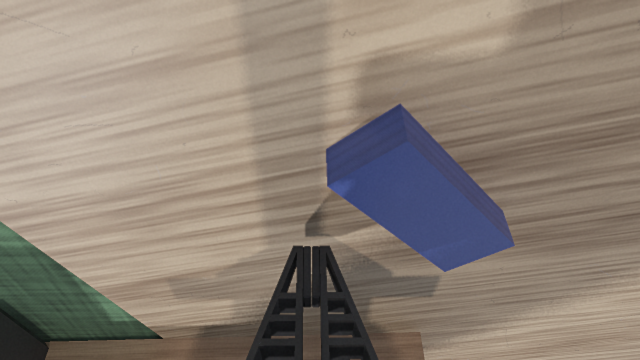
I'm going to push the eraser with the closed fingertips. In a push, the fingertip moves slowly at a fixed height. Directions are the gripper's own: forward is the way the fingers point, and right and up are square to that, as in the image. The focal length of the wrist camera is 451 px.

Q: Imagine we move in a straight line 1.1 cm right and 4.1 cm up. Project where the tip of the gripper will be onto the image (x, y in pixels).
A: [356, 159]

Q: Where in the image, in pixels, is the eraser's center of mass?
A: [425, 200]

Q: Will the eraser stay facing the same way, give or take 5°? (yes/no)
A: no
